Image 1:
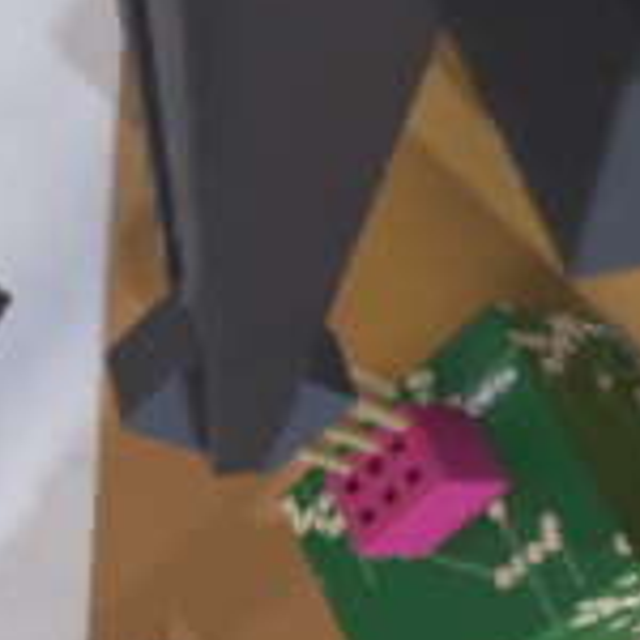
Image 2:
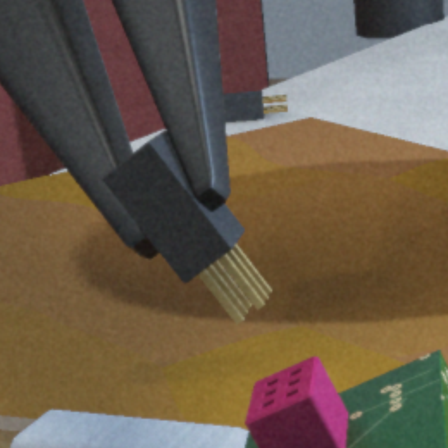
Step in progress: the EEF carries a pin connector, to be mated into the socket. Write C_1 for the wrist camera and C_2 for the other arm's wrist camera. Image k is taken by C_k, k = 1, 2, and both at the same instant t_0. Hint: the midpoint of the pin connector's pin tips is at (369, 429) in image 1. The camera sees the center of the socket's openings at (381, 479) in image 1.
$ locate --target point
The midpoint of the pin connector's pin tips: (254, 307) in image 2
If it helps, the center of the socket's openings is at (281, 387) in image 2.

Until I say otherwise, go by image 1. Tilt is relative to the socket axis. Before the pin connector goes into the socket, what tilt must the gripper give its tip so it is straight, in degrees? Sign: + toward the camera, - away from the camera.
-2°
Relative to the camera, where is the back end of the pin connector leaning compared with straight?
Away from the camera
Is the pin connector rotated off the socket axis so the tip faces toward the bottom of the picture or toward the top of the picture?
down
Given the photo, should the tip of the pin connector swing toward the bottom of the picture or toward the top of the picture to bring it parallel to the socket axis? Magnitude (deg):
12 degrees up
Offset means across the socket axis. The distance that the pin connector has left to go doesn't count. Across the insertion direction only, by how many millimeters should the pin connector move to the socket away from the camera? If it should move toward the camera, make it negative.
+6.4 mm
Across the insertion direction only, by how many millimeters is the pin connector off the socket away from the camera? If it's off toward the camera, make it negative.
-6.4 mm
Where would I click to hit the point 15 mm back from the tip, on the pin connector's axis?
(251, 385)
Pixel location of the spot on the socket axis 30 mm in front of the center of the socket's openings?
(146, 474)
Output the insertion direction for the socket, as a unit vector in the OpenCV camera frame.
[0.72, 0.04, 0.70]
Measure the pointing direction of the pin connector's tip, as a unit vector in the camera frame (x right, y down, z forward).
[0.71, 0.25, 0.65]
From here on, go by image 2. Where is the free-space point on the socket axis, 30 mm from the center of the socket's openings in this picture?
(172, 187)
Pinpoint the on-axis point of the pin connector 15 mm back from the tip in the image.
(185, 218)
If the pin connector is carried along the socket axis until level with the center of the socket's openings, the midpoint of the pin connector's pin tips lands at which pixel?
(285, 364)
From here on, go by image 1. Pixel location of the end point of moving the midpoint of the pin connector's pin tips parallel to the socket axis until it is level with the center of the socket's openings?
(433, 433)
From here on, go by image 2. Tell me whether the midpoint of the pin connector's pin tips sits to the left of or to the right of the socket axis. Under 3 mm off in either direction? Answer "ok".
ok
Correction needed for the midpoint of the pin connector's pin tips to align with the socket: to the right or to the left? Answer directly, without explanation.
left
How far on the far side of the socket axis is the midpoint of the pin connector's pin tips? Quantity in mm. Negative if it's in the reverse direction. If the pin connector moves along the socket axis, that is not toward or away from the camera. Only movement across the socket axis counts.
7.6
